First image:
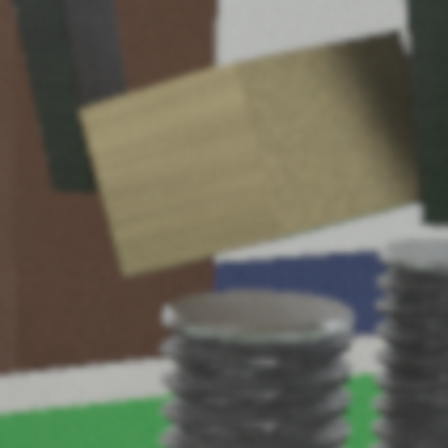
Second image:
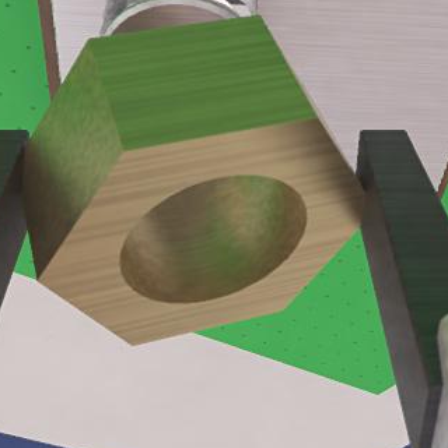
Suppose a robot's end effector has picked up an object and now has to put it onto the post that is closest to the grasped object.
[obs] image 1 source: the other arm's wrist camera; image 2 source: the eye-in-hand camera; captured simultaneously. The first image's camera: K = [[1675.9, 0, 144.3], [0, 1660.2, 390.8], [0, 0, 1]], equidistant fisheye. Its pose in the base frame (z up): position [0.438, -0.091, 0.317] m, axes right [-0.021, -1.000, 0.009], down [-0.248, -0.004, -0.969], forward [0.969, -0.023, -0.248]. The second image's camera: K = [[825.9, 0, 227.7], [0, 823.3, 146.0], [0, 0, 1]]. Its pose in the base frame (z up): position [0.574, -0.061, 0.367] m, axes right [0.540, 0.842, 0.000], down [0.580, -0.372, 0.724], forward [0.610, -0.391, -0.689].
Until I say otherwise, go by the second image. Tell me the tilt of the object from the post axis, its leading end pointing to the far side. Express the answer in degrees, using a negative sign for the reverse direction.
2

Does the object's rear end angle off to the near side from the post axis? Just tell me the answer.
yes

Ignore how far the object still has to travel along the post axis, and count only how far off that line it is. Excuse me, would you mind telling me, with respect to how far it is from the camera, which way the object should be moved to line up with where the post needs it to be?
Nearer the camera
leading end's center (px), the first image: (286, 234)
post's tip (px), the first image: (259, 308)
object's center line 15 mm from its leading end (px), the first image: (255, 116)
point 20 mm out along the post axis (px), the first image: (262, 144)
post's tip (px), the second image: (178, 65)
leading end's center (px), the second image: (174, 134)
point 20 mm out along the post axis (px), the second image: (172, 168)
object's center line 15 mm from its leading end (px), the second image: (203, 212)
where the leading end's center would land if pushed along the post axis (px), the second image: (176, 93)
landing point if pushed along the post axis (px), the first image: (284, 301)

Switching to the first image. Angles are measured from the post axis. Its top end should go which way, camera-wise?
Toward the camera.

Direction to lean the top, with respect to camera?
Toward the camera.
